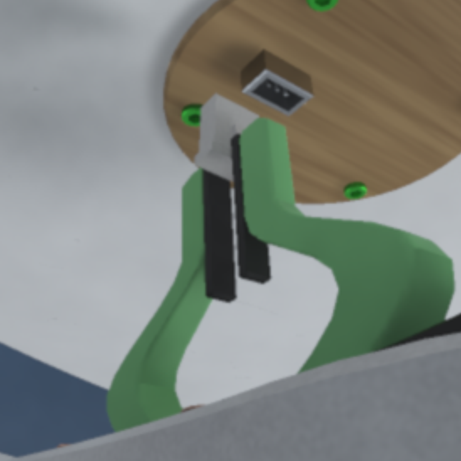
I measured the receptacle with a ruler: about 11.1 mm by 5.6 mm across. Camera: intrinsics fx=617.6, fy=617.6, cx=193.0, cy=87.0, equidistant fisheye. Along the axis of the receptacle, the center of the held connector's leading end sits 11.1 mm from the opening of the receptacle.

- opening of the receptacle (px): (278, 95)
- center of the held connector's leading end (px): (230, 110)
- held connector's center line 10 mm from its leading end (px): (230, 149)
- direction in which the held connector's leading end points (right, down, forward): [0.04, -0.70, 0.71]
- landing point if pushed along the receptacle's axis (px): (228, 71)
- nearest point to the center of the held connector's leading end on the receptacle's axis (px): (282, 133)
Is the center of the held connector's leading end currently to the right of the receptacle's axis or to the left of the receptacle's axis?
left
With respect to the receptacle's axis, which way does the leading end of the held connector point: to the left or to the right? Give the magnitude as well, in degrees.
right, 1 degree
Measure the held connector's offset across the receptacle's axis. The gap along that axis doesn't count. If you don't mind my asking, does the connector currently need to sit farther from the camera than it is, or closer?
farther
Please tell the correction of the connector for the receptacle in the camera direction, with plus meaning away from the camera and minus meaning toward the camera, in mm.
+8.5 mm
